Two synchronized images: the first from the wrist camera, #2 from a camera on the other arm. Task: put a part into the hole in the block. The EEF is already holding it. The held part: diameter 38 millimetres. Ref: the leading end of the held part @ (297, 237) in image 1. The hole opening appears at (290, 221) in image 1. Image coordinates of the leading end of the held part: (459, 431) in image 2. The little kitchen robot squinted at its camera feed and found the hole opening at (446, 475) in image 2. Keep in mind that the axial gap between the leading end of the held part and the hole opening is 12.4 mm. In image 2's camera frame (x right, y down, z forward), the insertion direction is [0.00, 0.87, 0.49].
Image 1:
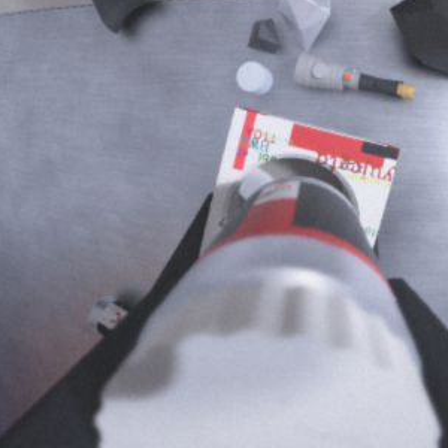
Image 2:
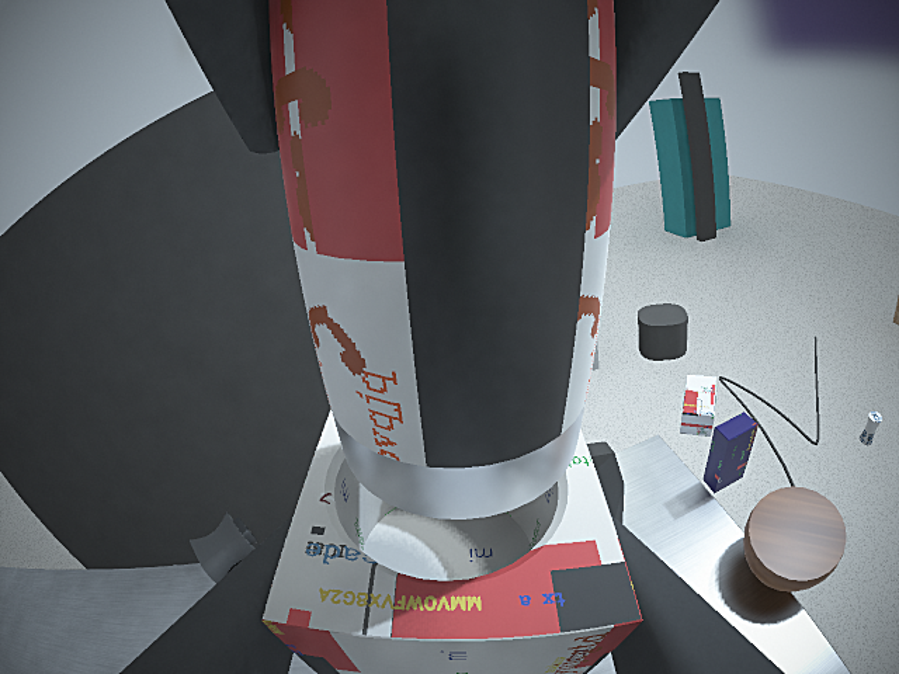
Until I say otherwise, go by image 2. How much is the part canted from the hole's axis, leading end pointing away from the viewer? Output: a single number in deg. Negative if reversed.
0
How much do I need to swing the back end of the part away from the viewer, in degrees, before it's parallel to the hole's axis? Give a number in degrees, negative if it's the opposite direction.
0
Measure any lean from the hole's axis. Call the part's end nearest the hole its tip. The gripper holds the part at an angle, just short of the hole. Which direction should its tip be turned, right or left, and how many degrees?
Left, 2 degrees
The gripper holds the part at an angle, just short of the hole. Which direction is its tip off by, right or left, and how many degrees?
Right, 2 degrees
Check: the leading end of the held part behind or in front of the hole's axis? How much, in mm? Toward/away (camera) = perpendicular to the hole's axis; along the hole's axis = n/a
1.2 mm in front
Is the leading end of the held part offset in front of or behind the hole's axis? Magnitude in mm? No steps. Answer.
1.2 mm in front
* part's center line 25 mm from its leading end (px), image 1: (293, 265)
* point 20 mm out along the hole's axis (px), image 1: (290, 239)
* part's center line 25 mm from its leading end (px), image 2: (453, 289)
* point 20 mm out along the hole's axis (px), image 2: (444, 390)
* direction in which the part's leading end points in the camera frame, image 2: [0.04, 0.87, 0.49]
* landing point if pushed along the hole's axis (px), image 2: (459, 480)
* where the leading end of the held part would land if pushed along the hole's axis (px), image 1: (296, 226)
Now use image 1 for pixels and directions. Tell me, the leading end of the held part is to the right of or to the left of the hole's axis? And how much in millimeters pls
2.0 mm right
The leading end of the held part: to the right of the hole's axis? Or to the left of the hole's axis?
right
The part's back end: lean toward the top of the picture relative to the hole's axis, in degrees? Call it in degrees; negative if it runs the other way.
0
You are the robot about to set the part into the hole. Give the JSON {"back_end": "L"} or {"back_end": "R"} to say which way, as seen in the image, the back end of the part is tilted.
{"back_end": "L"}
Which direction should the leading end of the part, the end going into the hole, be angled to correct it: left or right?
left
